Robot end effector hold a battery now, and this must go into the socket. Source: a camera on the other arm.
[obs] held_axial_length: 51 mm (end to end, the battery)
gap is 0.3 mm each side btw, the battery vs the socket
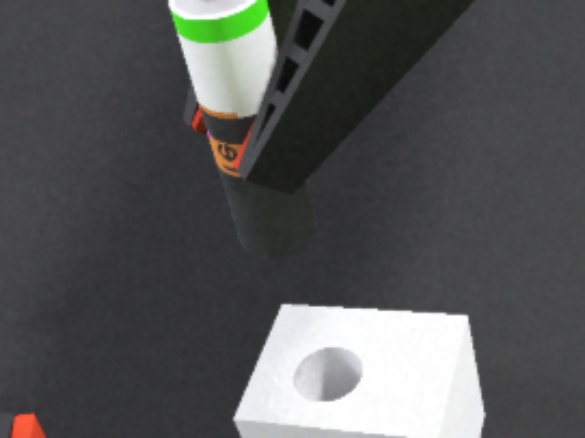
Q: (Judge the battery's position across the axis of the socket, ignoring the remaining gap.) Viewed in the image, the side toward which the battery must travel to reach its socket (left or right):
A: Right

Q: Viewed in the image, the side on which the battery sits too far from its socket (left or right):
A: Left

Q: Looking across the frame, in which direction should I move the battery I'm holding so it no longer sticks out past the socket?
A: To the right.

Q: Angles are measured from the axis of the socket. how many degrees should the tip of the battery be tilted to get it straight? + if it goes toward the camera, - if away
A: +3°

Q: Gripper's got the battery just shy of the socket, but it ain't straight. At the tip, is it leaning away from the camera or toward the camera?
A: Away

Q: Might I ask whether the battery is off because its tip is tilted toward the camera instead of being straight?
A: No

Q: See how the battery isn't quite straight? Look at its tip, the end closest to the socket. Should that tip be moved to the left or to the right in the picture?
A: Right

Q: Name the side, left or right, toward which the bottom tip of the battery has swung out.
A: left

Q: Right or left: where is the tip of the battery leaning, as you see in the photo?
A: left
